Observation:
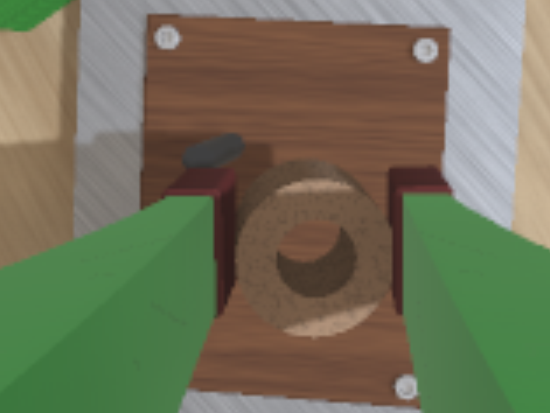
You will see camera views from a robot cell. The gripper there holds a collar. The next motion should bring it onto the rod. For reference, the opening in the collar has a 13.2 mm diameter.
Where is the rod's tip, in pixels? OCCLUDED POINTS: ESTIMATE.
(197, 160)
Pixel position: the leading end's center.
(304, 227)
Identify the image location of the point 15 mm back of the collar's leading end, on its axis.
(312, 248)
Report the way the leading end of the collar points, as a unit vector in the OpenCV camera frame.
[-0.13, -0.11, 0.99]
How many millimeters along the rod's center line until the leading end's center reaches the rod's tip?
Hard to tell at this size: about 0 to 16 mm. A closer look would settle it.
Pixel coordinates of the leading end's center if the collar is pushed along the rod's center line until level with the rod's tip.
(307, 223)
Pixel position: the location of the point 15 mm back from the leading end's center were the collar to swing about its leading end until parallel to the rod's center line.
(294, 243)
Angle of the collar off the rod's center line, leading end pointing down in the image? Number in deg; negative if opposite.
-3.3
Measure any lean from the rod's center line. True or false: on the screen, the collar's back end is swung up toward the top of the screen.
False
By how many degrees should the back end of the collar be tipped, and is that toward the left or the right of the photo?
11.9°, toward the left.
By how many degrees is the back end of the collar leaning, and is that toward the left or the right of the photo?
11.9°, toward the right.
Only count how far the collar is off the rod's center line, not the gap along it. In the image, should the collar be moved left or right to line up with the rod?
Left
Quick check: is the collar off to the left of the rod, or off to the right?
It's off to the right.
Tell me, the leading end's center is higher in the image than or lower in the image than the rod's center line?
Lower
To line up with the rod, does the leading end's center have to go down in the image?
No
